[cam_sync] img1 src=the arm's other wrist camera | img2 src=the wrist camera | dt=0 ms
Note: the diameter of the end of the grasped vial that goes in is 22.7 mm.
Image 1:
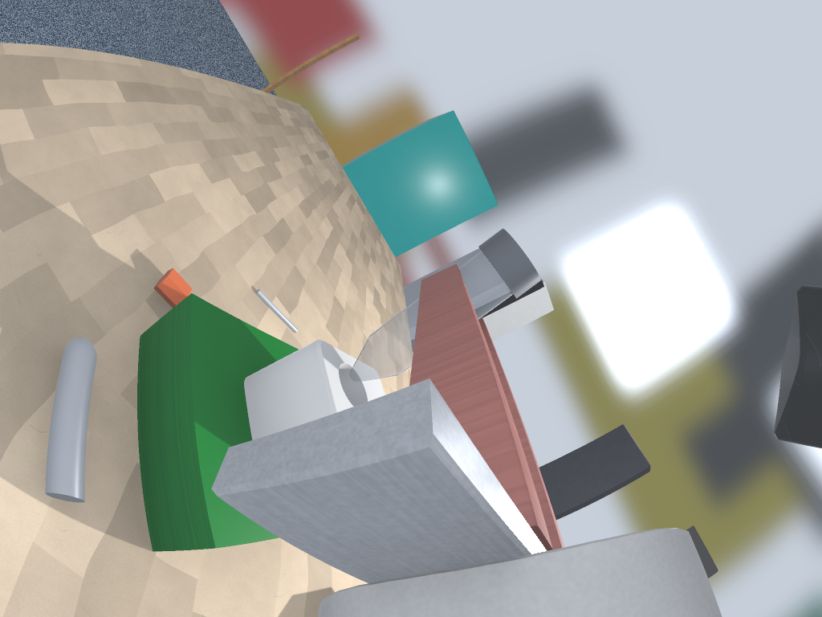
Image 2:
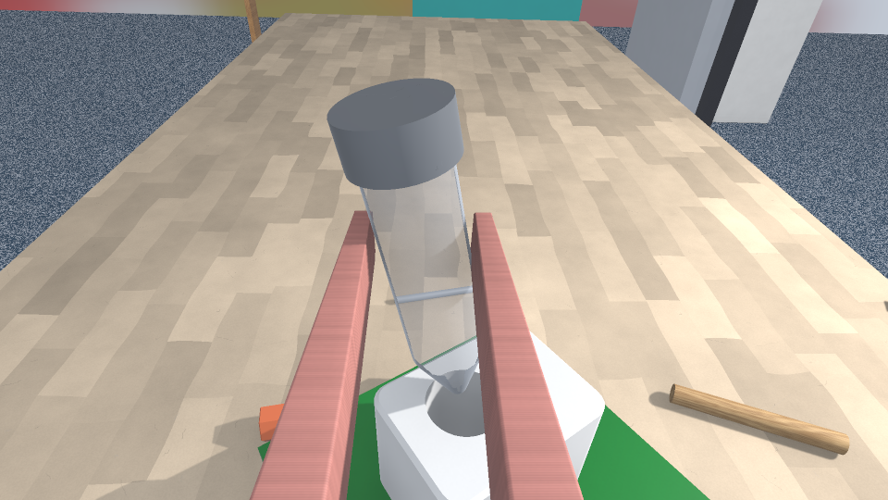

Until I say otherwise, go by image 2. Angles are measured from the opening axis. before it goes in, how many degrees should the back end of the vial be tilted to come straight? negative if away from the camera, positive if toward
-2°

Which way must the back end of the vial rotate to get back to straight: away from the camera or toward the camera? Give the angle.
Away from the camera, 2°

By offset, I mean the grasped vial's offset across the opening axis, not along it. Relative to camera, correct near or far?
Near

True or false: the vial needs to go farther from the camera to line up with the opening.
False

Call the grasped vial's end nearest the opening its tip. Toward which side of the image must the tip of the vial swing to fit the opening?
Left

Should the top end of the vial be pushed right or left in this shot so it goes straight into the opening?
Right.

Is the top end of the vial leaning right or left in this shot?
Left.

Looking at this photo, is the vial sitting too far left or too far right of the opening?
It's sitting too far left.

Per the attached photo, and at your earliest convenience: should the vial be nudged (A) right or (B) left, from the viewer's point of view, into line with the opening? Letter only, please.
A

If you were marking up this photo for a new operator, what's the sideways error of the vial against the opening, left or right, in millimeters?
Left, 2 mm
